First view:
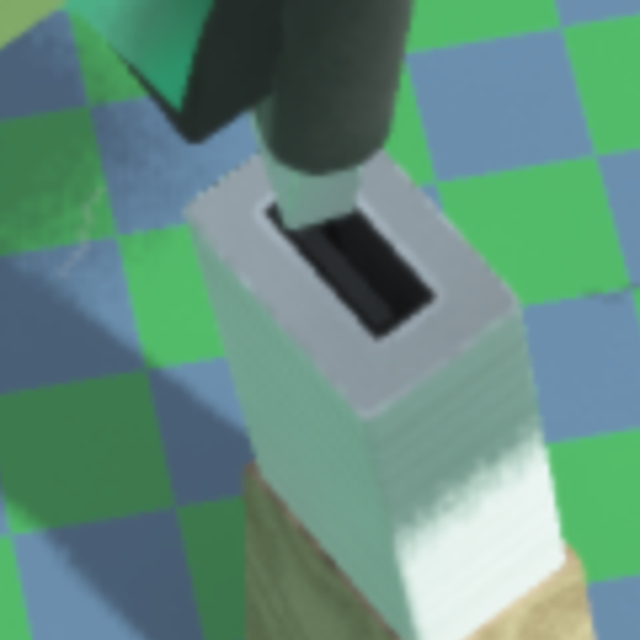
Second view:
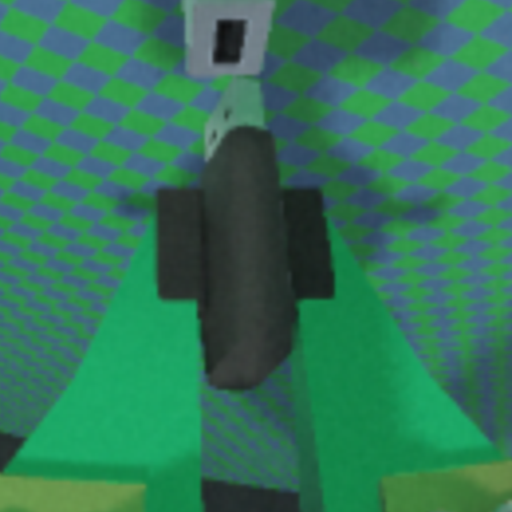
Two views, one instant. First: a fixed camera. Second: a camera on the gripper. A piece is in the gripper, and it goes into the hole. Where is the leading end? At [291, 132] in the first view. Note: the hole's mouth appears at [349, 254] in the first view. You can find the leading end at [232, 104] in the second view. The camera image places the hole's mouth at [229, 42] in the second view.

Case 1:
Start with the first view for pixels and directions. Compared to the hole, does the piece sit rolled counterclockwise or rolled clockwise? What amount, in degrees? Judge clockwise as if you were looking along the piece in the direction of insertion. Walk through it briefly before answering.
Across its leading end, its midline runs from [256, 142] to [326, 122]
Matched to the hole, that would run from [261, 153] to [321, 111]
So it's rolled about 19° clockwise
Answer: 19° clockwise

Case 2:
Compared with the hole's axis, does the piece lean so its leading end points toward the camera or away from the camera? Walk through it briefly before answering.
If it were straight, the piece would be seen about 33° from end-on
It's seen about 22° from end-on
Its back end leans 33 - 22 = 11° toward the camera, so its leading end points away from the camera
Answer: Away

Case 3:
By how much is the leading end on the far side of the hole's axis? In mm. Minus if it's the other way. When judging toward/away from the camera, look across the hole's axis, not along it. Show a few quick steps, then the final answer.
The first view: leading end at [291, 132], hole at [349, 254]
The second view: leading end at [232, 104], hole at [229, 42]
Let g be the gap along the axis, d the offset away from the first view's camera, and s the offset to the right in the first view
s ≈ -1.7 mm
In the first view it looks 7.9 mm out along the axis: 0.52 g + 0.86 d = 7.9
In the second view it looks 9.9 mm out along the axis: 0.81 g + 0.5 d - 0.32 s = 9.9
Solving: g = 9.4 mm, d = 3.5 mm
Answer: +3.5

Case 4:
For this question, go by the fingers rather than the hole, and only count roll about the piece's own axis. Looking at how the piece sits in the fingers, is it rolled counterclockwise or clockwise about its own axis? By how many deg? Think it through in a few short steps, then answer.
Across its leading end, its midline runs from [256, 142] to [326, 122]
Square in the fingers, that would run from [261, 153] to [321, 111]
So it's rolled about 19° clockwise
Answer: 19° clockwise

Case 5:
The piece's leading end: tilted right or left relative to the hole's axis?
Left
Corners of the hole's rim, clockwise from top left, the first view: [261, 211], [322, 167], [439, 298], [377, 343]
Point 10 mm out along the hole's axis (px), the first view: [329, 169]
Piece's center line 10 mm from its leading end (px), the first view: [300, 65]
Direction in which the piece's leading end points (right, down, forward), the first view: [-0.01, 0.16, 0.99]
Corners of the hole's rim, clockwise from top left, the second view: [217, 19], [247, 18], [240, 63], [211, 64]
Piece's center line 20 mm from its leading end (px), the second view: [238, 199]
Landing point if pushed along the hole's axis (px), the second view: [227, 56]
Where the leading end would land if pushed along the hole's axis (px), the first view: [311, 212]

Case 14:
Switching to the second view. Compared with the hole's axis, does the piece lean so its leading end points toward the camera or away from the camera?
Away

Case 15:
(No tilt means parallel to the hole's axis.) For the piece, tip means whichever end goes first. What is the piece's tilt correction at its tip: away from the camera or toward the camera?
The tip needs 14° toward the camera.
